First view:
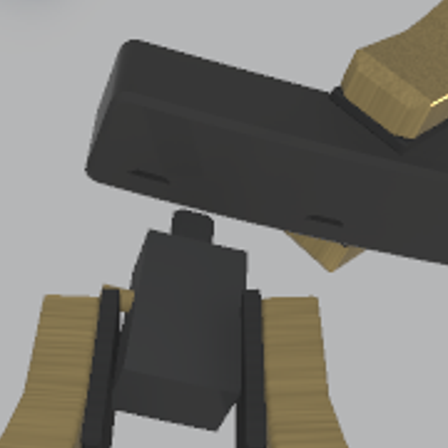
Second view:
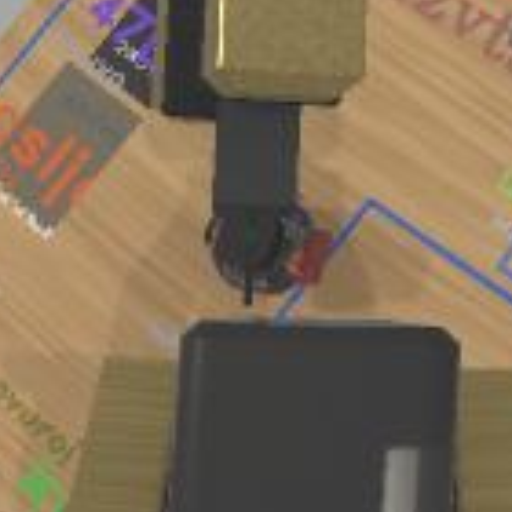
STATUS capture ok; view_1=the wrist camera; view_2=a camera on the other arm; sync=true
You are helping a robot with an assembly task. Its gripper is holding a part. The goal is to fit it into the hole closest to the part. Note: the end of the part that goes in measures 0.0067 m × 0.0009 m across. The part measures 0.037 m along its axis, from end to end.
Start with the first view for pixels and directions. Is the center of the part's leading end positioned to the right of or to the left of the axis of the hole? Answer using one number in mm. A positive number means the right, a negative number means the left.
7.2

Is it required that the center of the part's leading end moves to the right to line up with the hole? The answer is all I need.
No

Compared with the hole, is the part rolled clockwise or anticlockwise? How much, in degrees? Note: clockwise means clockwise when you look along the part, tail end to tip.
3° anticlockwise

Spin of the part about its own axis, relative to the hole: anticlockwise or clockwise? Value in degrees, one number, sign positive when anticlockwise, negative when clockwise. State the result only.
3

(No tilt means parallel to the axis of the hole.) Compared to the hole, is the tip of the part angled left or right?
Right.

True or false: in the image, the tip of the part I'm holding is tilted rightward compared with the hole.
True

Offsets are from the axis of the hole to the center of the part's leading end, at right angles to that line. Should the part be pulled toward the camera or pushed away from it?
pulled
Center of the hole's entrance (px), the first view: [150, 176]
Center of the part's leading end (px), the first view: [194, 214]
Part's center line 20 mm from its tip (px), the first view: [184, 306]
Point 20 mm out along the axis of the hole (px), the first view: [139, 268]
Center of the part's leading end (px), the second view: [247, 305]
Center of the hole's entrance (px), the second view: [285, 318]
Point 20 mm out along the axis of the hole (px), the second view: [294, 152]
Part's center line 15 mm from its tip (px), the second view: [255, 175]
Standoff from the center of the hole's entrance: 1.3 mm
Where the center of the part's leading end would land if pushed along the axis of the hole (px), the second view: [246, 317]
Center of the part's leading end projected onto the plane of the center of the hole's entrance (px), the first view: [195, 208]

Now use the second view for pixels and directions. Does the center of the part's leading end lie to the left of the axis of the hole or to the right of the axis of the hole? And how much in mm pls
4.4 mm left

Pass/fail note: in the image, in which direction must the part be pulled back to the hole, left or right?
Right
